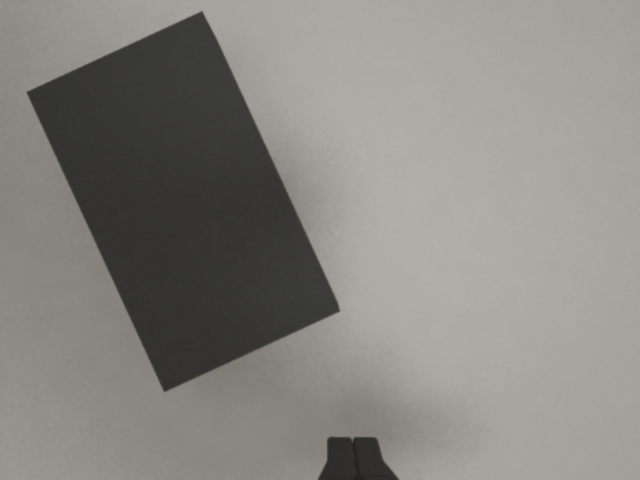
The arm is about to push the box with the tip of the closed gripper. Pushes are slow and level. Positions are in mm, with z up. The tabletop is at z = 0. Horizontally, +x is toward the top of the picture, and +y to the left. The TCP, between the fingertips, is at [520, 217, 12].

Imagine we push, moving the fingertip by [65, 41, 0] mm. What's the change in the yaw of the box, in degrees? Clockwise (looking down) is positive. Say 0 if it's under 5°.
0

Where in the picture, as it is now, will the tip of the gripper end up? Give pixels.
[218, 242]

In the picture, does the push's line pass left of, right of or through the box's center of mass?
Through it
